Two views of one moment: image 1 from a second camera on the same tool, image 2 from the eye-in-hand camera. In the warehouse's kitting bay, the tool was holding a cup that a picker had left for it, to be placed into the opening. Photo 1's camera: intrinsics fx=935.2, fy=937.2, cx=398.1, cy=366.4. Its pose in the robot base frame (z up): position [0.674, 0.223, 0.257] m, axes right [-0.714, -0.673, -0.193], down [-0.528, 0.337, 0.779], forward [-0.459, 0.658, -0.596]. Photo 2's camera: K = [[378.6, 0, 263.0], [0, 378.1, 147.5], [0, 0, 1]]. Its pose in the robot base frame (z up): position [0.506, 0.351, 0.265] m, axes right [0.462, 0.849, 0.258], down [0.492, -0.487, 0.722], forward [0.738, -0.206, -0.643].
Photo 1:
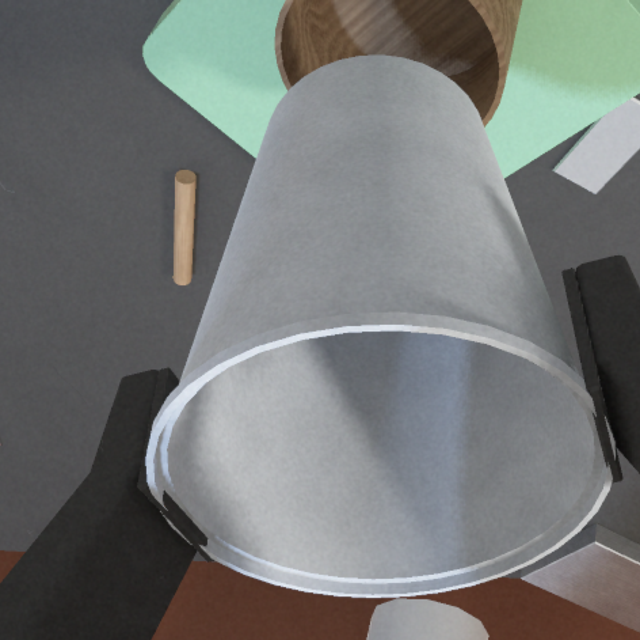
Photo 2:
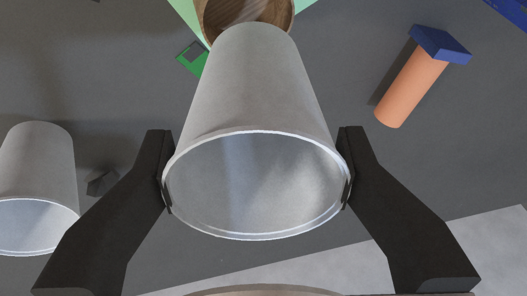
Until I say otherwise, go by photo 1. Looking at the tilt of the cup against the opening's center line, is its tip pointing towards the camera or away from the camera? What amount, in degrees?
8 degrees away
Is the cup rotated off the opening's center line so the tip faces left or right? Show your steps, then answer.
Tip at [376, 156]
50 mm back along its center line: [379, 347]
If it were straight, that would be at [311, 357]
The difference has a component of 60.4 px right
At about 6.31 px/mm, that's 60.4 / 6.31 = 9.6 mm
Its tail end leans asin(9.6 / 50) = 11° that way, so its tip points left
So: Left
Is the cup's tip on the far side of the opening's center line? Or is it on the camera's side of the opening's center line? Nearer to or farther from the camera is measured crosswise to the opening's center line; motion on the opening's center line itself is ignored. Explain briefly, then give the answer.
Photo 1: tip at [376, 156], opening at [388, 66]
Photo 2: tip at [254, 62], opening at [248, 19]
Let g be the gap along the axis, d the offset away from photo 1's camera, and s the offset to the right in photo 1
s ≈ 3.3 mm
In photo 1 it looks 16.2 mm out along the axis: 0.6 g + 0.8 d - 0.01 s = 16.2
In photo 2 it looks 18.4 mm out along the axis: 0.53 g - 0.49 d - 0.69 s = 18.4
Solving: g = 34.1 mm, d = -5.3 mm
So: Camera's side
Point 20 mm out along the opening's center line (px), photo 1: [369, 124]
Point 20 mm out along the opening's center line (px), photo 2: [258, 39]
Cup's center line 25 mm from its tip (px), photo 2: [254, 97]
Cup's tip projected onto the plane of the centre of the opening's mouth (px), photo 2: [238, 25]
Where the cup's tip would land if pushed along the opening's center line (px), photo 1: [409, 52]
